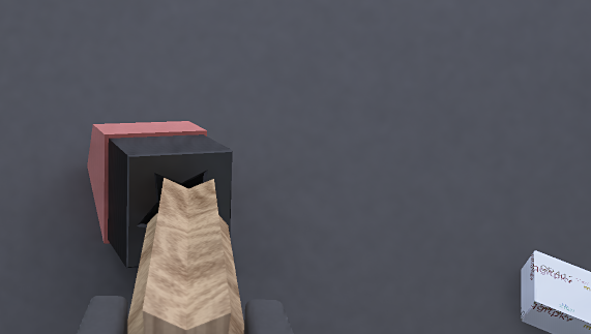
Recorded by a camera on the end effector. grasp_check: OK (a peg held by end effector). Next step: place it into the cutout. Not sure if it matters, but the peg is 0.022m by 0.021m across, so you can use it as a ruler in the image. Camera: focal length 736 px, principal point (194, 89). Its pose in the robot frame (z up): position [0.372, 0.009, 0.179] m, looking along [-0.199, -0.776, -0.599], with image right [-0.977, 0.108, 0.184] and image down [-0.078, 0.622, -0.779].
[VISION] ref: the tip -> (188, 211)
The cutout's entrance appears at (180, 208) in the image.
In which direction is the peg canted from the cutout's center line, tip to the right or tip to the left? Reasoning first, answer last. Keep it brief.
Tip at (188, 211)
50 mm back along its center line: (186, 279)
If it were straight, that would be at (261, 277)
The difference has a component of 71.1 px to the left
At about 4.55 px/mm, that's 71.1 / 4.55 = 15.6 mm
Its rear end leans asin(15.6 / 50) = 18° that way, so its tip points to the right
Answer: right

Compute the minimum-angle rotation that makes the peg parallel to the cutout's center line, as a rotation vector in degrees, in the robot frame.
[1, -10, 15]

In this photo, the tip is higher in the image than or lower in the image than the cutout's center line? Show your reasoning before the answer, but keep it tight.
Tip at (188, 211), cutout at (180, 208)
Gap along the axis ≈ 6.7 mm
Pushed straight in, it lands at (180, 205)
Its miss has a component of 3.5 px toward the top of the picture
Scale that way ≈ 3.44 px/mm
Offset = 3.5 / 3.44 = 1.0 mm
Answer: higher

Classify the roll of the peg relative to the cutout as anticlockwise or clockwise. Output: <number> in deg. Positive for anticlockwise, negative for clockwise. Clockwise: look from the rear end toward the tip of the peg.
0

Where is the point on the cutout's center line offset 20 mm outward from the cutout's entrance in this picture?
(203, 229)
